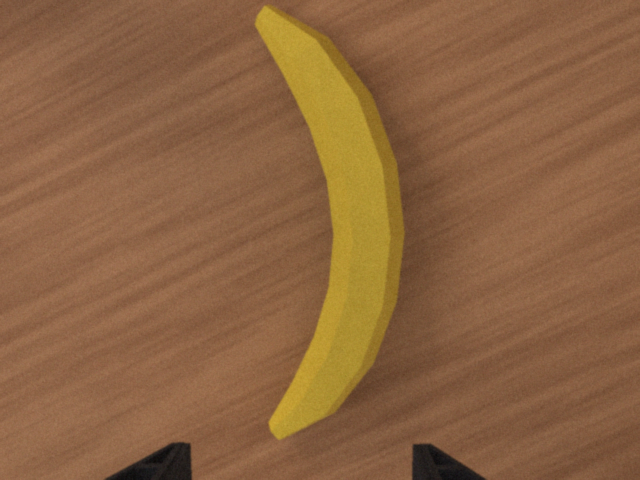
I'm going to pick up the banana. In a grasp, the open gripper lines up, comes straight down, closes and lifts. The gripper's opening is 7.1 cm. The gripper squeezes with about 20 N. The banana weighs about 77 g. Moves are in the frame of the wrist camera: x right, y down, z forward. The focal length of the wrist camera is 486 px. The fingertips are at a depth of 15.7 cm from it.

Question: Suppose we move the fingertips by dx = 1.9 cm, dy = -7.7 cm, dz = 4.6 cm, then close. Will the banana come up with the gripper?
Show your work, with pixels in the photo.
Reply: Open fingertips: (265, 231) and (435, 230)
Their height above the table: 0.9 cm
Way in: clear.
The fingers overlap it by 1.6 cm from their tips.
Width at the pads: 2.9 cm
Once gripped, the pads press on it head-on.
Weight: about 77 g
Center of mass: (344, 233), 1.0 cm horizontally from the middle of where it's gripped
The pads can hold that.
Answer: Yes

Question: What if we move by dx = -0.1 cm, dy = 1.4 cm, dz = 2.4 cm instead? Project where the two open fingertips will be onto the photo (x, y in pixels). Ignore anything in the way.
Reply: (207, 473) and (398, 474)

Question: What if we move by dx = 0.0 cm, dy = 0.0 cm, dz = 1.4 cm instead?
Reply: (202, 447) and (404, 449)
